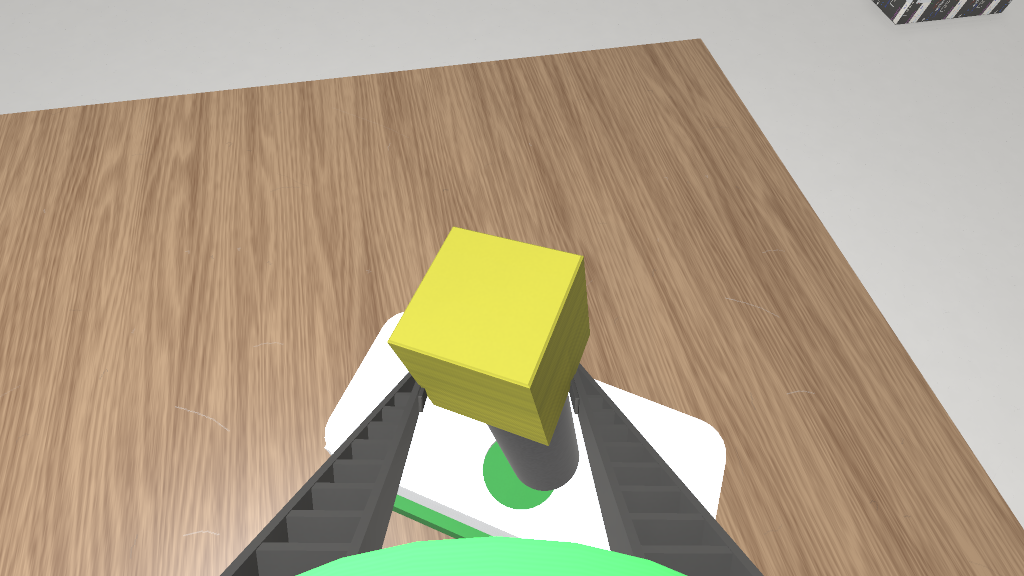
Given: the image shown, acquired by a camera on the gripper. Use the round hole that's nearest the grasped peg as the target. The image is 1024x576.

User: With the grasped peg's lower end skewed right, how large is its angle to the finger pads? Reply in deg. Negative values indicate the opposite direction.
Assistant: 11
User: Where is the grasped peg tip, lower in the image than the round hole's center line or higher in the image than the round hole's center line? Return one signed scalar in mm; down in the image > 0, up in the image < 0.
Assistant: -3.0
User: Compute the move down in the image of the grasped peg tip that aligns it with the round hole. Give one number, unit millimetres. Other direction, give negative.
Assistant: 3.0
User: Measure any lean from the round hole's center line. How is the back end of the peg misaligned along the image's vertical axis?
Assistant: Tilted up
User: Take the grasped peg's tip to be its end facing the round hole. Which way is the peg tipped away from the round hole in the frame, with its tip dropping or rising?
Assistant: dropping
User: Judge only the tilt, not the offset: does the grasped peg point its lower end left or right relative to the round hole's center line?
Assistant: Right
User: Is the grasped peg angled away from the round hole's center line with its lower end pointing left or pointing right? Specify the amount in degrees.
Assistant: Right, 12°
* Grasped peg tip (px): x=544, y=455
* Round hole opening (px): x=520, y=469
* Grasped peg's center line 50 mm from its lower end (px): x=527, y=408
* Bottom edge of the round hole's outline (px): x=521, y=509
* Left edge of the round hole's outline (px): x=482, y=468
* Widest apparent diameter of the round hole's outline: 78 px
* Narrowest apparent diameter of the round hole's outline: 75 px
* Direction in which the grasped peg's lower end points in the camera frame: [0.16, 0.55, 0.82]
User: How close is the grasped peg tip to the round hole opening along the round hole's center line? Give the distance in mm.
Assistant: Unclear when looking along the axis: probably 7 to 31 mm. A side view would help.
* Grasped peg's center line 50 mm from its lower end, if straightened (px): x=561, y=415
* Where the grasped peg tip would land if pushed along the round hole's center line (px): x=542, y=461
